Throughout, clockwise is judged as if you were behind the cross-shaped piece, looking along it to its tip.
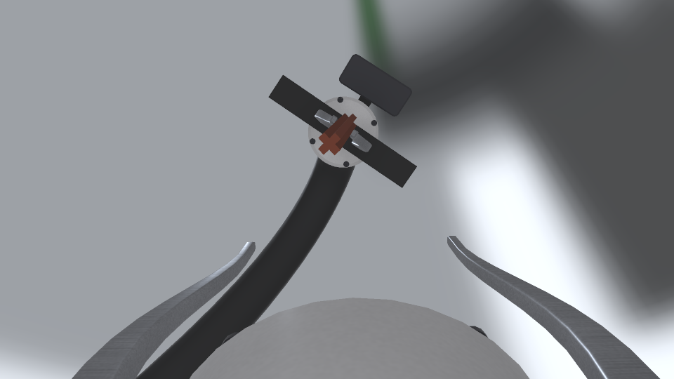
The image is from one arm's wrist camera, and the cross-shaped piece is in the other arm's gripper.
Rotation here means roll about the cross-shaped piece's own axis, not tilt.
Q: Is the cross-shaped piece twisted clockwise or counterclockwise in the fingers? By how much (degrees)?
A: 13 degrees counterclockwise

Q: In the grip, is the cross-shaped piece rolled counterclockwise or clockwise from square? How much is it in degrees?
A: 13 degrees counterclockwise
